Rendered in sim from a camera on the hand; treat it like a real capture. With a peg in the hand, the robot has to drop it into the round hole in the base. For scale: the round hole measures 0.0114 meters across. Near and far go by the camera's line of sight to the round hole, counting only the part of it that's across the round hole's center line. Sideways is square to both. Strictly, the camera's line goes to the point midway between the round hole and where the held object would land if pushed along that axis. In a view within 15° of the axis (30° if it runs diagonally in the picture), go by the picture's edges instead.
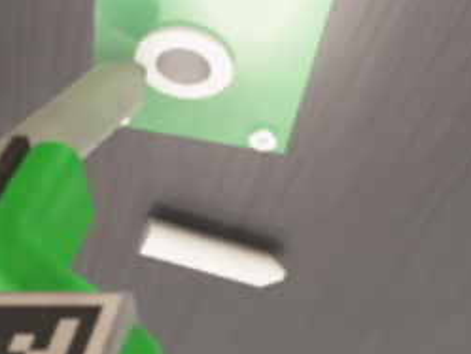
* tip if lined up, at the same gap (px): [180, 78]
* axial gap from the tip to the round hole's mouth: 3 mm
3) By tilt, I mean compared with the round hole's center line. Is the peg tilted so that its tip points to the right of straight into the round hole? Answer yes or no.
yes
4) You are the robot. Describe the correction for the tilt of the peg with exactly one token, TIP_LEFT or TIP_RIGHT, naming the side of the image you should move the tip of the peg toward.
TIP_LEFT
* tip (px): [139, 69]
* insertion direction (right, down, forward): [0.00, -0.71, 0.71]
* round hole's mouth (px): [183, 67]
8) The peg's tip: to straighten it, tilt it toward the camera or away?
Toward, by 6°.
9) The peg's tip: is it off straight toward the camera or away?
Away, by 6°.
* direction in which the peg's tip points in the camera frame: [0.35, -0.47, 0.81]
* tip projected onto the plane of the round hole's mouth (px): [143, 58]
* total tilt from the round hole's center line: 25°
